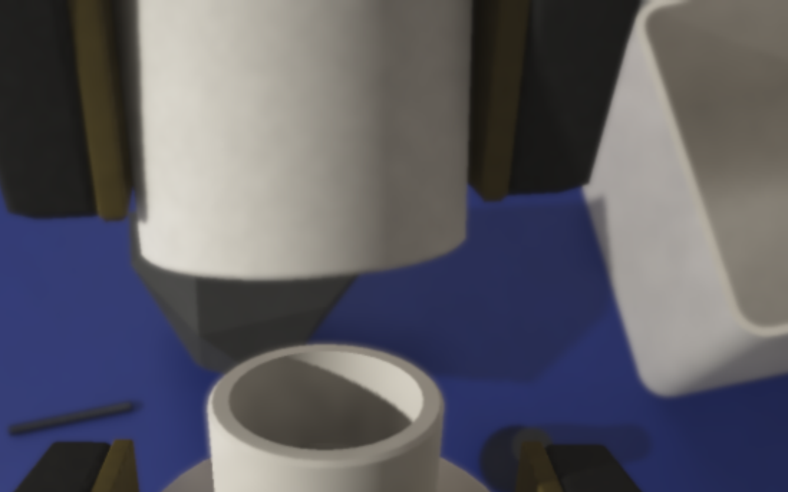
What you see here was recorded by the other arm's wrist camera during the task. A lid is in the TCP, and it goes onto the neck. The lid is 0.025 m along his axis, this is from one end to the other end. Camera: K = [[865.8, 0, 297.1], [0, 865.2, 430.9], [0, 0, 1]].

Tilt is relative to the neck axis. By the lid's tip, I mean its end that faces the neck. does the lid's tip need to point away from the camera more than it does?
yes

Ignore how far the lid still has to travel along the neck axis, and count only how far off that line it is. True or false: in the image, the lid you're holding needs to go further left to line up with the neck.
False

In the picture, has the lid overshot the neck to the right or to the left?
It has overshot to the left.

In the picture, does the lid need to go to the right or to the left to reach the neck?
It needs to go to the right.

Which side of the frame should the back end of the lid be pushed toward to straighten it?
Right

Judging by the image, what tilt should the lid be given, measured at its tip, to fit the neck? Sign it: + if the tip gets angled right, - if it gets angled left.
-2°
